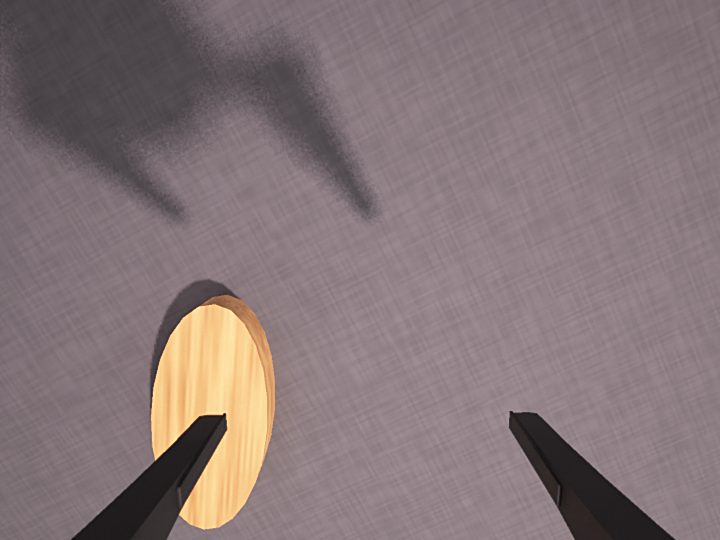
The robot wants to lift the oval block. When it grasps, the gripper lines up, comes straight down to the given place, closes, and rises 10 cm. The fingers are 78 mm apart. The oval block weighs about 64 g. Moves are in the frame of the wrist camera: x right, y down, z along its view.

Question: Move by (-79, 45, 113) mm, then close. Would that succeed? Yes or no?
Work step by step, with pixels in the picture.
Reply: Open fingertips: (147, 428) and (289, 426)
Their height above the table: 3 mm
Way in: clear.
The fingers overlap it by 16 mm from their tips.
Width at the pads: 57 mm
Once gripped, the pads press on it about 5° from head-on.
Weight: about 64 g
Center of mass: (215, 413), 13 mm horizontally from the middle of where it's gripped
The pads can hold that.
Answer: Yes
